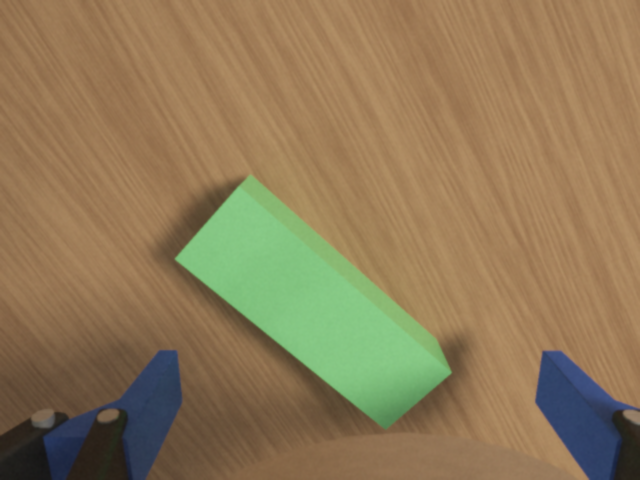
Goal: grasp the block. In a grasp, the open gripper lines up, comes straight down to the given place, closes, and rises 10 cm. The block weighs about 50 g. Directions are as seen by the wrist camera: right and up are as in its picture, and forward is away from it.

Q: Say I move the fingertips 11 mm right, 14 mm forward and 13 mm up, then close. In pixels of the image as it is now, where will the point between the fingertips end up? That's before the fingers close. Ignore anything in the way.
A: (388, 324)

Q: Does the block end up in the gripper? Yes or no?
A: Yes

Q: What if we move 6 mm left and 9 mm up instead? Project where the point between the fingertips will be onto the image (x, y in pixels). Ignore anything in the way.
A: (338, 348)

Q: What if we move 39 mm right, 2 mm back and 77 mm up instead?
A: (490, 120)

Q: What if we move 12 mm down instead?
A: (358, 416)

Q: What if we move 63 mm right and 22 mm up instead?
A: (566, 304)
